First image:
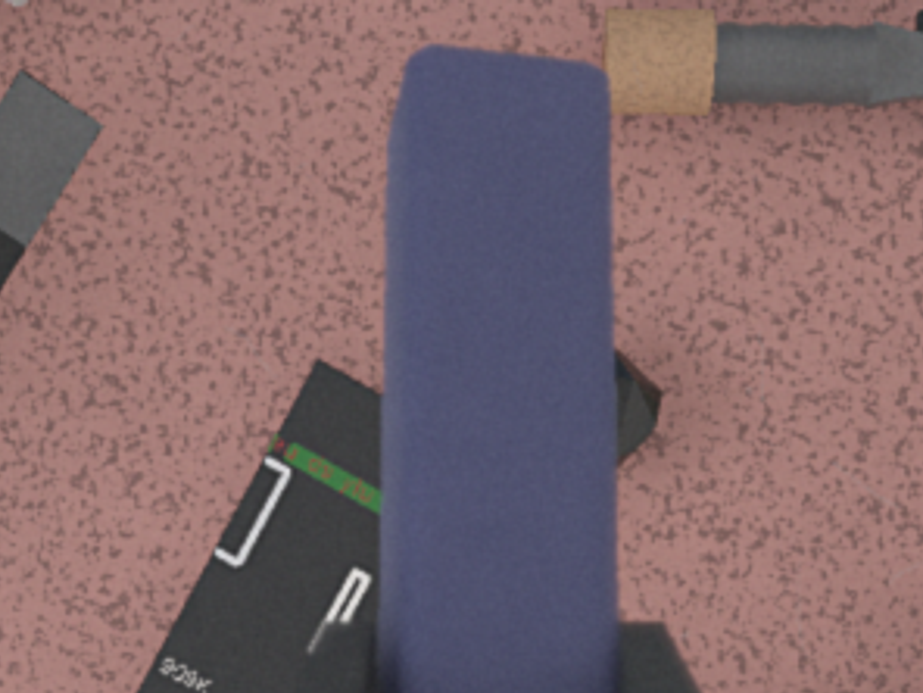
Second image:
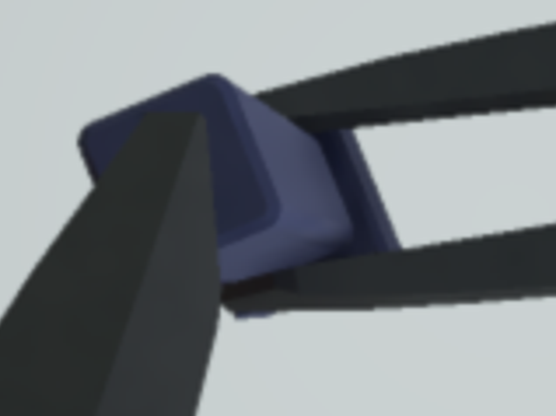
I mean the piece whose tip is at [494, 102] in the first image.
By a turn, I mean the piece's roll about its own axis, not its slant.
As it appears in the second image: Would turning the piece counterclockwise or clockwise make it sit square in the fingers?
clockwise
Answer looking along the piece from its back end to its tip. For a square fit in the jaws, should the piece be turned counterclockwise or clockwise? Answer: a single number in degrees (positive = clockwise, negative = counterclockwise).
-11
